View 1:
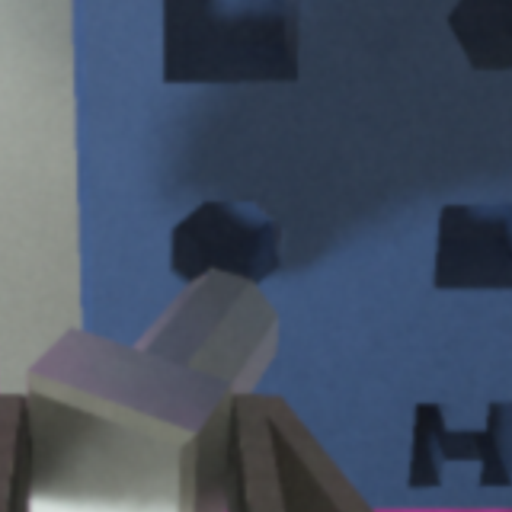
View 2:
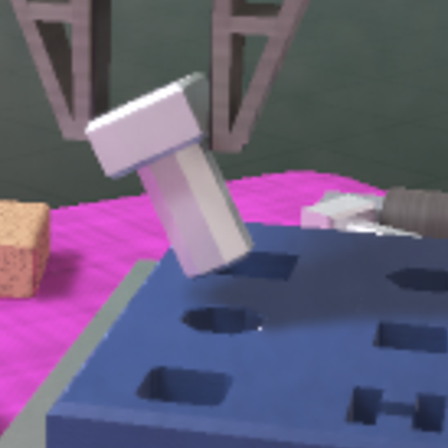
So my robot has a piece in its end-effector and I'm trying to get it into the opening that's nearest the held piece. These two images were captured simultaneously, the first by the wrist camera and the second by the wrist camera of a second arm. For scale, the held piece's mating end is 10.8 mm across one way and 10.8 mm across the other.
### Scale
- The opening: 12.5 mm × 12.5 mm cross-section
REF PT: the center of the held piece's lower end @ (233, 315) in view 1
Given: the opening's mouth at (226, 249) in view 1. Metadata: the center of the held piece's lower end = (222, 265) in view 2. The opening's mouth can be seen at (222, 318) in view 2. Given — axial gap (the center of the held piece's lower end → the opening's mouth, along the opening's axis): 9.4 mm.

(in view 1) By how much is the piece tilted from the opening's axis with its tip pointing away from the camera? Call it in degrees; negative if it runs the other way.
8
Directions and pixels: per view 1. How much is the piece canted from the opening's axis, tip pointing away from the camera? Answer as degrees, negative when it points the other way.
8
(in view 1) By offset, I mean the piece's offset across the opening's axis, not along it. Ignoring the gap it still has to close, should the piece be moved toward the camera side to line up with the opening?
Yes
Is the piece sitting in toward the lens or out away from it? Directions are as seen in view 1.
out
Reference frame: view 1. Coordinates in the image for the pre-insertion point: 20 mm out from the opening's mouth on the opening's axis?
(243, 370)
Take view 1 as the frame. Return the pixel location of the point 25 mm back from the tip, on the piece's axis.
(123, 460)
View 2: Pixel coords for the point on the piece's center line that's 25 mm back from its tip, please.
(154, 120)
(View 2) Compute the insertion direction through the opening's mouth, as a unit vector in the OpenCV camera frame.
[-0.03, 0.96, 0.28]
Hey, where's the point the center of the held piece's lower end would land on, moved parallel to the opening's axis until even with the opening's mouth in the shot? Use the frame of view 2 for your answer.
(220, 322)
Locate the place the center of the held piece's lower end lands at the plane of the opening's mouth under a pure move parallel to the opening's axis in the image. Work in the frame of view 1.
(226, 262)
